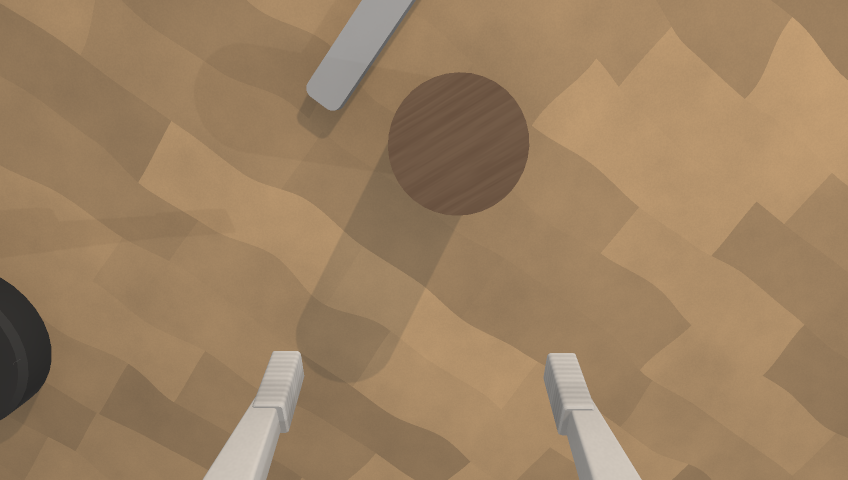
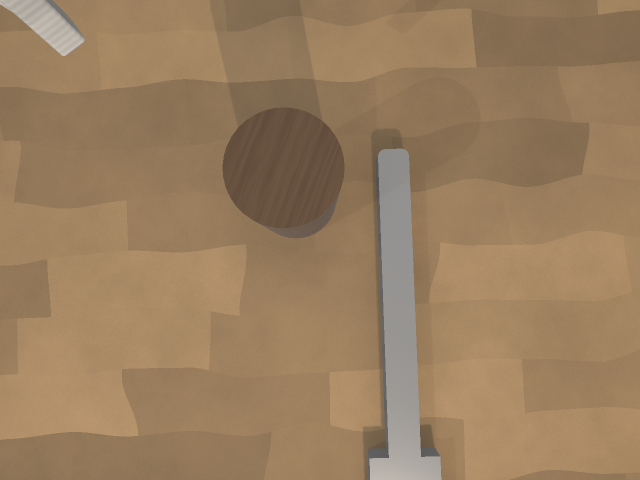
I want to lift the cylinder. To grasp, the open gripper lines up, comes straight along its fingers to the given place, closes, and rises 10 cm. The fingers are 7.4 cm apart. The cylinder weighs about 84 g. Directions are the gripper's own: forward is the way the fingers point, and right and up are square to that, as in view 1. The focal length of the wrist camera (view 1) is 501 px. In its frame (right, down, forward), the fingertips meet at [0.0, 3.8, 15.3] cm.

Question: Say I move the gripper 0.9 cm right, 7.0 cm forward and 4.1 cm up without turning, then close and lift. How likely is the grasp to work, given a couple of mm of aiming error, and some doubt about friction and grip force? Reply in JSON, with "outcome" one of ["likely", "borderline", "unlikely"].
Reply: {"outcome": "likely"}

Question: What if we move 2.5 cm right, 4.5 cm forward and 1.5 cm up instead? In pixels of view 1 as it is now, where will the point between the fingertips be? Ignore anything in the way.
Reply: [492, 247]

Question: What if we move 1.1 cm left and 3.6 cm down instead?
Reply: [391, 442]
